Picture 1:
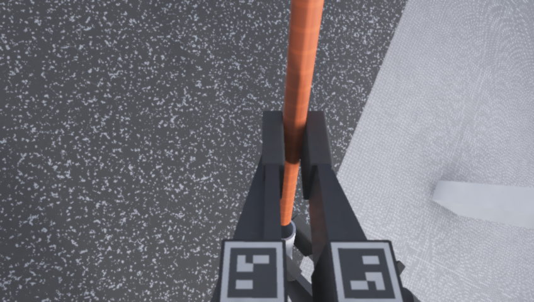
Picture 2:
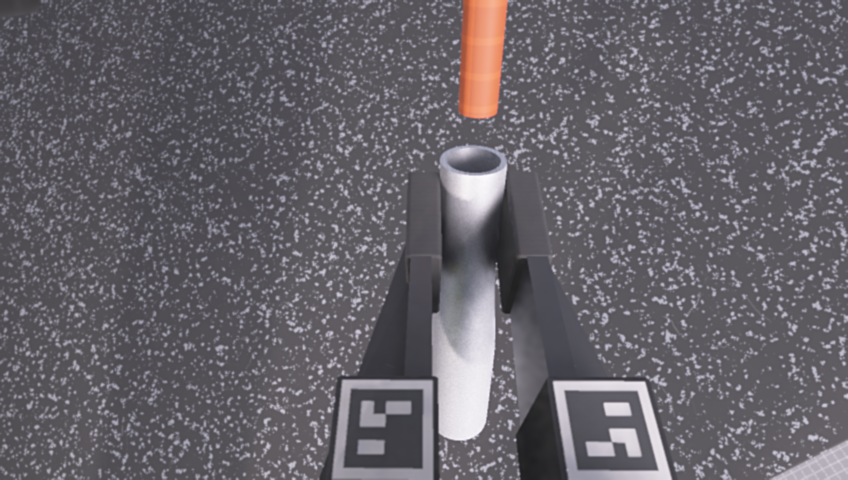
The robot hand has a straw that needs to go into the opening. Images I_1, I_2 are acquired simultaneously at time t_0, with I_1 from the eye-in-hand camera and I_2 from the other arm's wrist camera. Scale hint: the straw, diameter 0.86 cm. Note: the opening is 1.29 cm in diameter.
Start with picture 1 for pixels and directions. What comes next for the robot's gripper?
It's lined up and straight, so guide it straight in.
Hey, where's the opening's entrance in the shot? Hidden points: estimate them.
(283, 228)
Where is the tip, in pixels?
(283, 218)
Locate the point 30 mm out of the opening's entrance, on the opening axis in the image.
(285, 204)
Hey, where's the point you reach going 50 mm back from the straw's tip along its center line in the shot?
(289, 168)
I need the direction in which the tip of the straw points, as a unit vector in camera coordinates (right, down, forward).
[0.00, 0.64, 0.77]
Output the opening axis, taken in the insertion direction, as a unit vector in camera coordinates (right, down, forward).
[0.01, 0.64, 0.77]
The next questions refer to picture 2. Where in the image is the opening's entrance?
(473, 160)
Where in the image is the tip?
(477, 110)
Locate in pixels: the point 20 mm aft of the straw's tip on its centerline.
(484, 13)
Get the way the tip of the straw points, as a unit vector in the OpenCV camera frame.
[0.01, 0.81, 0.58]
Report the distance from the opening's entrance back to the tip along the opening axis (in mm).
11.9 mm
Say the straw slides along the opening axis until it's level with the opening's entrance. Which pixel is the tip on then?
(474, 158)
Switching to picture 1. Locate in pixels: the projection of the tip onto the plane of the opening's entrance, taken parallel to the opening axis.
(282, 227)
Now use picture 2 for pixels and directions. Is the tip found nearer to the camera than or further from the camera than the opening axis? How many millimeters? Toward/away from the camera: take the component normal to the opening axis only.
Further, 0.6 mm
